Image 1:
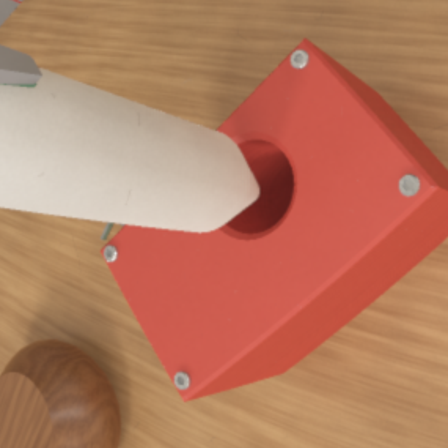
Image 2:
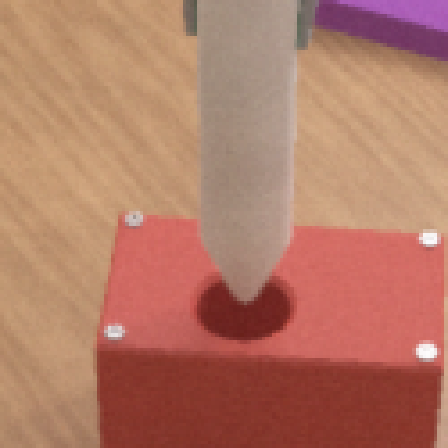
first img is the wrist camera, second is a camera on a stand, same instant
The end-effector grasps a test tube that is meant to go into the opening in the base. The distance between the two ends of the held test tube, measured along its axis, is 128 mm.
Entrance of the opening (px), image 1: (248, 185)
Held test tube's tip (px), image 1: (249, 191)
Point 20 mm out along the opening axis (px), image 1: (211, 176)
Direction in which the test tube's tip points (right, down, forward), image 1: [0.52, 0.22, 0.83]
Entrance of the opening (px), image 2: (243, 303)
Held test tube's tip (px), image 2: (245, 294)
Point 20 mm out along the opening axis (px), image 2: (244, 254)
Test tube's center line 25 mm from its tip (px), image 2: (245, 232)
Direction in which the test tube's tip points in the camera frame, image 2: [-0.06, 0.68, 0.73]
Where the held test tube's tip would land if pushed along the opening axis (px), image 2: (245, 298)
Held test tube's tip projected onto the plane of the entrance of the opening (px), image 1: (252, 191)

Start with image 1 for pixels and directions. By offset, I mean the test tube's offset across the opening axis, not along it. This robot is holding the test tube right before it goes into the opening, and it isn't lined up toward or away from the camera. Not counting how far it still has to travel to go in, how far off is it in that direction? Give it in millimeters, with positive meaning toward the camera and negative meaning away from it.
+1.9 mm

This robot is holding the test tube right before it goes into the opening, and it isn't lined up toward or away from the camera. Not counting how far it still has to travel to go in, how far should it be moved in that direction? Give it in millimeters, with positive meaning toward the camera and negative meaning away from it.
-1.9 mm
